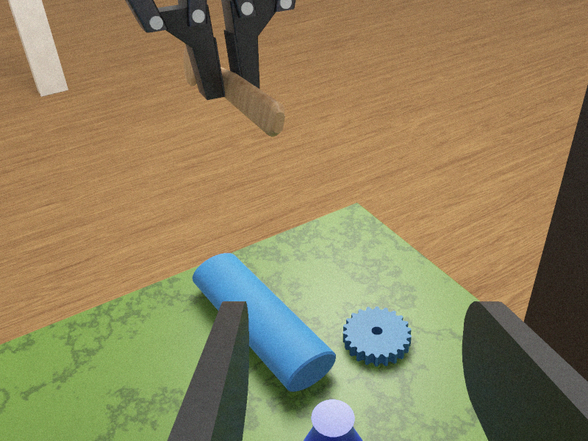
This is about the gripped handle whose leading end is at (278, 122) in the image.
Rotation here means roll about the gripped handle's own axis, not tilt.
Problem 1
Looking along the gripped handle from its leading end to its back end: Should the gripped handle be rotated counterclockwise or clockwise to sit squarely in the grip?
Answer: counterclockwise
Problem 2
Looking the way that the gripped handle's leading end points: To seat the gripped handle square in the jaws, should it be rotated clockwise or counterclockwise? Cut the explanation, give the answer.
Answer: clockwise
